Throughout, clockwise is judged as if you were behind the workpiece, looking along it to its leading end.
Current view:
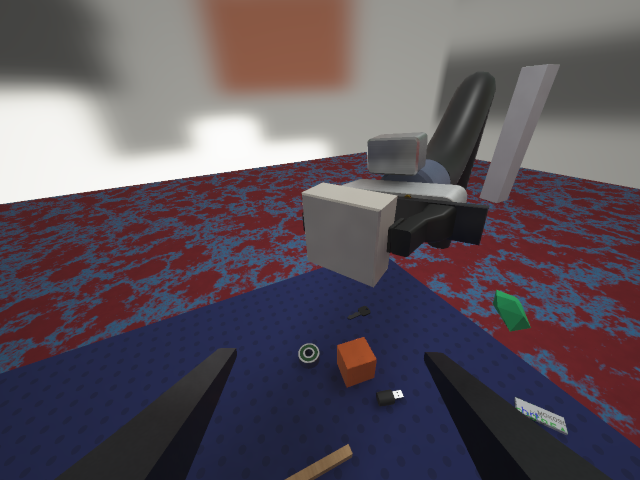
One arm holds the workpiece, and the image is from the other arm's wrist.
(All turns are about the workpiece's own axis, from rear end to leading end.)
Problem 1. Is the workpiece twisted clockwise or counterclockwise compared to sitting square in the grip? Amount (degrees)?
counterclockwise, 5°

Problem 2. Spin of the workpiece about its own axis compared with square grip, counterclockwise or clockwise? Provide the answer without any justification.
counterclockwise
